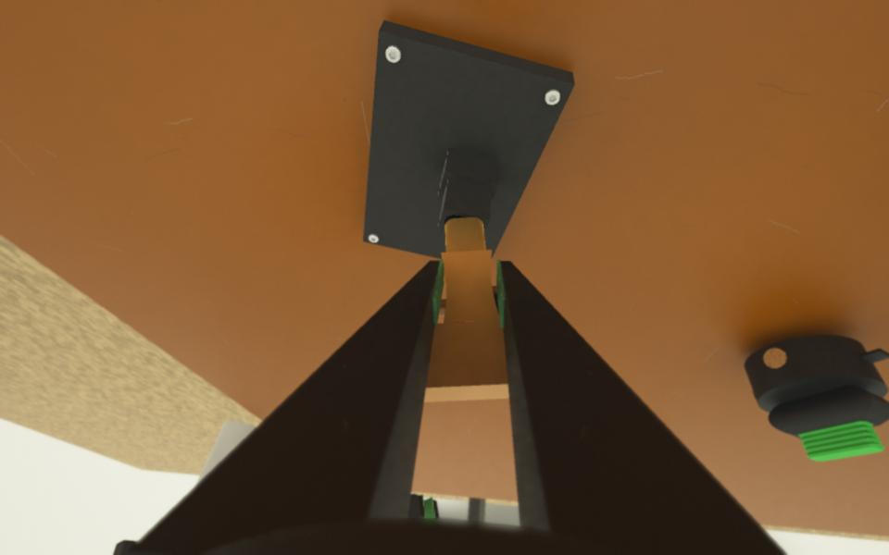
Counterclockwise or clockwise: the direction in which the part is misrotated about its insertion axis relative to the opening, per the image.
counterclockwise

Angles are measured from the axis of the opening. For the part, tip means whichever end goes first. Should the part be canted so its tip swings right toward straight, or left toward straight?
Right

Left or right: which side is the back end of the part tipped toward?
Right

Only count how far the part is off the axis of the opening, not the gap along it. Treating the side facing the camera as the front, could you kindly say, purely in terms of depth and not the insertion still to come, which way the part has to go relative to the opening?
Toward the back

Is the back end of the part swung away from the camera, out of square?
Yes

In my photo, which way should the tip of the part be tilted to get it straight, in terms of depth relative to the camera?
Away from the camera
